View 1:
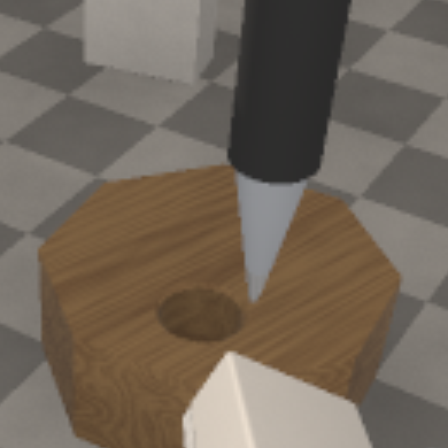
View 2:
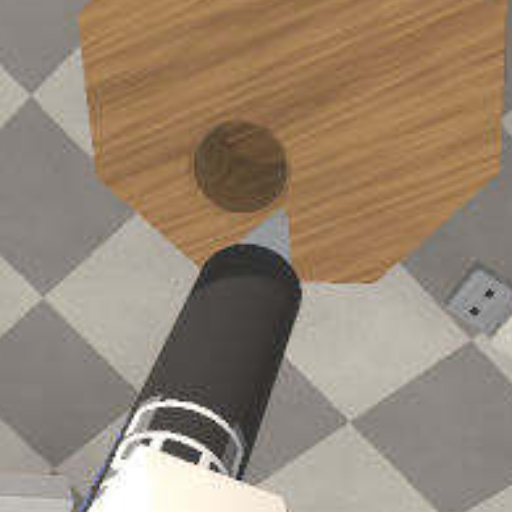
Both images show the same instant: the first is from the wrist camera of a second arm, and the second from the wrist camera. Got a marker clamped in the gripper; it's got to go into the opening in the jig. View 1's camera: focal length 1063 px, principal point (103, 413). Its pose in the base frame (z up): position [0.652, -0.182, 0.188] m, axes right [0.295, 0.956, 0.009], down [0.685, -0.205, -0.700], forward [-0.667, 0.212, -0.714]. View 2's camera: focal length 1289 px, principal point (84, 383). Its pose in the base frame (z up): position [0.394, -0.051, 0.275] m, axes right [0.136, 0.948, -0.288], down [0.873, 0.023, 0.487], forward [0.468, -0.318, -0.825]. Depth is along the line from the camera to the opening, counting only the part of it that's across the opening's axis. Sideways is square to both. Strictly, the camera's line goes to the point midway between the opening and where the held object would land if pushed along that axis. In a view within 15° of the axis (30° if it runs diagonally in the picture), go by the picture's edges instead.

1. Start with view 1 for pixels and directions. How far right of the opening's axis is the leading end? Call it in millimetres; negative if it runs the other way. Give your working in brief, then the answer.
Leading end at (253, 299), opening at (201, 311)
Gap along the axis ≈ 6.5 mm
Pushed straight in, it lands at (250, 321)
Its miss has a component of 50.2 px right
Scale that way ≈ 4.46 px/mm
Offset = 50.2 / 4.46 = 11.3 mm
Final answer: 11.3

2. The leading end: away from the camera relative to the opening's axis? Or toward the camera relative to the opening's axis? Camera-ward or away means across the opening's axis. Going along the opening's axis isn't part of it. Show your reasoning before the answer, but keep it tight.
View 1: leading end at (253, 299), opening at (201, 311)
View 2: leading end at (281, 213), opening at (238, 170)
Let g be the gap along the axis, d the offset away from view 1's camera, and s the offset to the right in view 1
s ≈ 11.2 mm
In view 1 it looks 3.5 mm out along the axis: 0.77 g + 0.64 d - 0.02 s = 3.5
In view 2 it looks 3.3 mm out along the axis: 0.39 g - 0.92 d - 0.08 s = 3.3
Solving: g = 6.4 mm, d = -1.9 mm
Final answer: toward

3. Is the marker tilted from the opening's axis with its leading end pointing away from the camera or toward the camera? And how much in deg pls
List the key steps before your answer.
If it were straight, the marker would be seen about 51° from end-on
It's seen about 51° from end-on
Its back end leans 51 - 51 = 0°
Final answer: 0°
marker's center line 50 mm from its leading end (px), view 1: (284, 91)
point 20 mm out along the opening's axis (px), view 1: (208, 239)
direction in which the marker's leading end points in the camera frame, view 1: [-0.01, 0.70, 0.72]
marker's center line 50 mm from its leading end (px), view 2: (233, 329)
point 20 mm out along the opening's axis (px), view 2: (218, 208)
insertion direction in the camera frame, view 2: [0.29, -0.49, 0.82]
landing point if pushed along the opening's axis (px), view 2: (286, 201)
